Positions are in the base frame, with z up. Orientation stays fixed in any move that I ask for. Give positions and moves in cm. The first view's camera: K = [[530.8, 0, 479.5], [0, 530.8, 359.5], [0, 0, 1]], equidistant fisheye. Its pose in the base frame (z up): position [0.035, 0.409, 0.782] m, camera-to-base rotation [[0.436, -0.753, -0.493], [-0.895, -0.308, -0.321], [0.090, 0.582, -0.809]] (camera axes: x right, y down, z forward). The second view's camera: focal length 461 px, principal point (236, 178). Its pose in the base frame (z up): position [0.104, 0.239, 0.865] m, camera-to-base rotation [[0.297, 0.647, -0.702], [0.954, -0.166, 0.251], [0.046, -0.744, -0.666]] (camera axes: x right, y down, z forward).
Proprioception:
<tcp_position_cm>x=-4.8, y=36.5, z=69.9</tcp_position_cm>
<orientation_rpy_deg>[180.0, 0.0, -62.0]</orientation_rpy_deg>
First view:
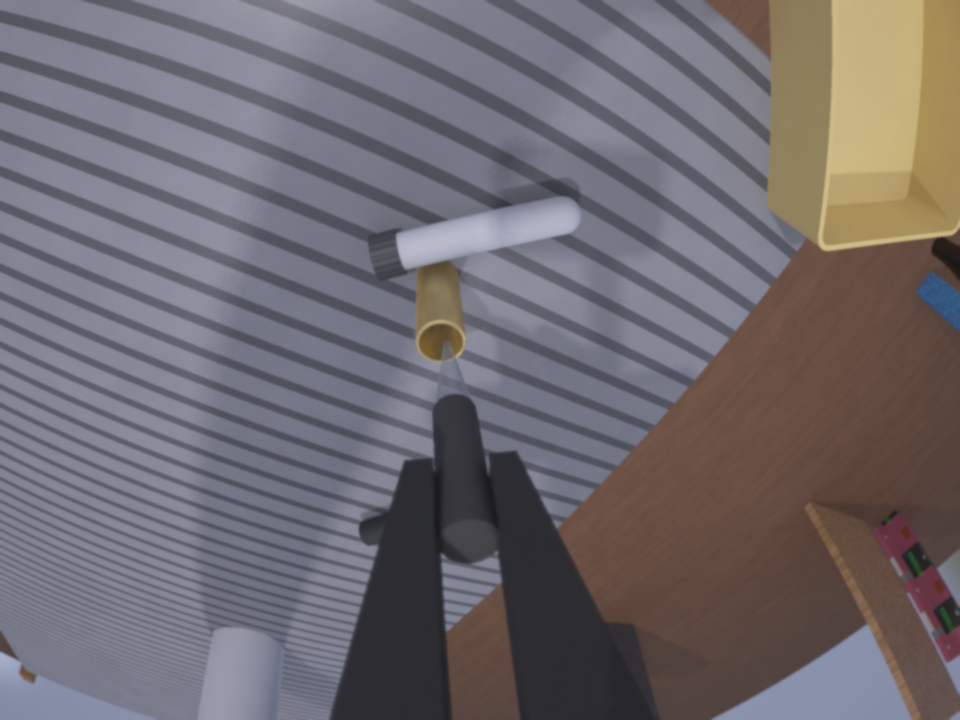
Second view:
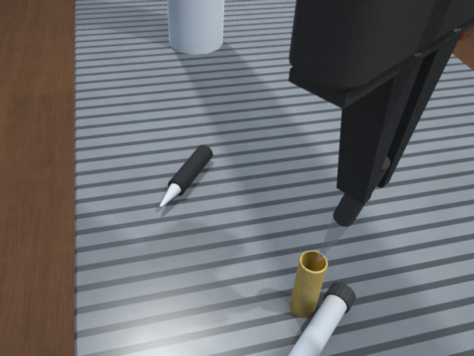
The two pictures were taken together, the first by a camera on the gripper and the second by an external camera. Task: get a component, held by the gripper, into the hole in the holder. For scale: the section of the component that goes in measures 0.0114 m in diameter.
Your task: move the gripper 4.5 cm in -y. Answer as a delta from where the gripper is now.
x=0.0, y=-4.5, z=0.0
